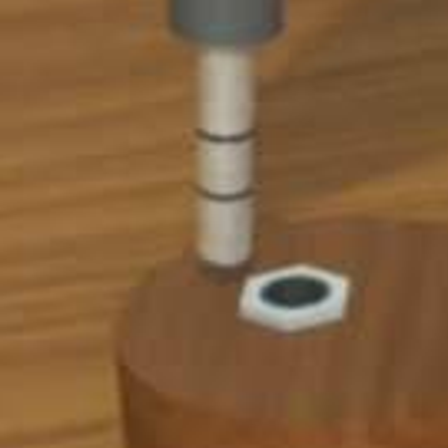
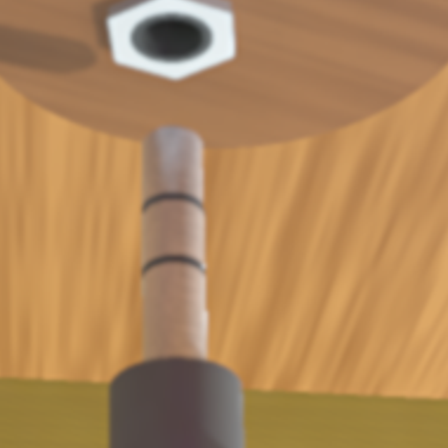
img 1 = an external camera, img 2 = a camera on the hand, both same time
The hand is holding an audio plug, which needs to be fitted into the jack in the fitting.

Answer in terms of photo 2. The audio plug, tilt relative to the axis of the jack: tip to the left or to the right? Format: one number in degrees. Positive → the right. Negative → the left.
-2
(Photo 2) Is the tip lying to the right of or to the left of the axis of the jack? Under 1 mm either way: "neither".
neither
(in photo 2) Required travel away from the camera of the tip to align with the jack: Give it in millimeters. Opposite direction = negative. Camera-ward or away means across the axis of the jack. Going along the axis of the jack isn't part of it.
-8.4
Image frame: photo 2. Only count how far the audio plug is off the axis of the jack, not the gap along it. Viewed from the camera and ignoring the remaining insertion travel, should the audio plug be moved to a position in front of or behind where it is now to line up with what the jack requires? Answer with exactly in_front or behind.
in_front
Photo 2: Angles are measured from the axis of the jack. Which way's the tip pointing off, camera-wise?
Away from the camera.
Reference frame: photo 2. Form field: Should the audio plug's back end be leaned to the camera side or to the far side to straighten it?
The back end should be leaned 4° to the far side.
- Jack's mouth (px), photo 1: (295, 292)
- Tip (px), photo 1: (224, 257)
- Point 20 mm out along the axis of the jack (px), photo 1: (285, 141)
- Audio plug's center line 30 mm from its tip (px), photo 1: (225, 24)
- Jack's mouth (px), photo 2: (171, 38)
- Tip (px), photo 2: (171, 138)
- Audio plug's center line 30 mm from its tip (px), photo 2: (175, 389)
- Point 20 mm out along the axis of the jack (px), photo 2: (167, 208)
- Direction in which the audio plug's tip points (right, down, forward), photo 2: [0.02, -0.90, 0.43]
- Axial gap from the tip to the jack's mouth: 6.5 mm
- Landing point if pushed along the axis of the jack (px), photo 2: (172, 85)
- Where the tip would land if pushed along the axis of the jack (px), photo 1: (228, 306)
